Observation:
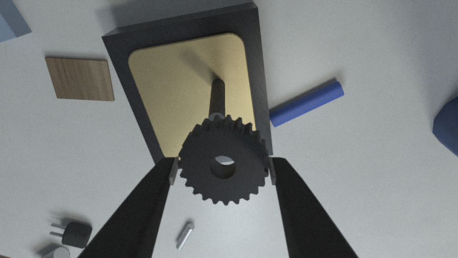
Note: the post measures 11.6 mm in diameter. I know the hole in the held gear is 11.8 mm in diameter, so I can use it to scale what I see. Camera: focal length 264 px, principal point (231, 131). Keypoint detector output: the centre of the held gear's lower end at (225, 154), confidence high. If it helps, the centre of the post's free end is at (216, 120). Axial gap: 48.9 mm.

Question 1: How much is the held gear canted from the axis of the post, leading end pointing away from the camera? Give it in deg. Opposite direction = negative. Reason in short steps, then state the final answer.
If it were straight, the held gear would be seen about 37° from end-on
It's seen about 28° from end-on
Its rear end leans 37 - 28 = 9° closer to the camera, so its leading end points farther from the camera
Final answer: +9
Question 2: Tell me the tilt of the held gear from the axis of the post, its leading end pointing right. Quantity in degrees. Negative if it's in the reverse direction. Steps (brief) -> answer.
Leading end at (225, 154)
10 mm back along its center line: (223, 164)
If it were straight, that would be at (226, 167)
The difference has a component of 2.5 px left
At about 2.19 px/mm, that's 2.5 / 2.19 = 1.1 mm
Its rear end leans asin(1.1 / 10) = 6° that way, so its leading end points right
Final answer: +6
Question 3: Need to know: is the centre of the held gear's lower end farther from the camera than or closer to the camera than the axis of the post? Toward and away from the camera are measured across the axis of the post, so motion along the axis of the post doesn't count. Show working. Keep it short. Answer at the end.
Leading end at (225, 154), post at (216, 120)
Gap along the axis ≈ 48.9 mm
Pushed straight on, it lands at (225, 107)
Its miss has a component of 12.5 px closer to the camera
Scale that way ≈ 1.34 px/mm
Offset = 12.5 / 1.34 = 9.3 mm
Final answer: Closer
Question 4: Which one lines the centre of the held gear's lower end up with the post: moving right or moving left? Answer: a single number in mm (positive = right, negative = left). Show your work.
Leading end at (225, 154), post at (216, 120)
Gap along the axis ≈ 48.9 mm
Pushed straight on, it lands at (225, 107)
Its miss has a component of 8.4 px right
Scale that way ≈ 1.53 px/mm
Offset = 8.4 / 1.53 = 5.5 mm
Final answer: -5.5
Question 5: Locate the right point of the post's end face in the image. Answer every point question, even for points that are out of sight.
(225, 120)
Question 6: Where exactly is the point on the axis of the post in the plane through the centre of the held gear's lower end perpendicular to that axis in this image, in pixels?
(214, 168)
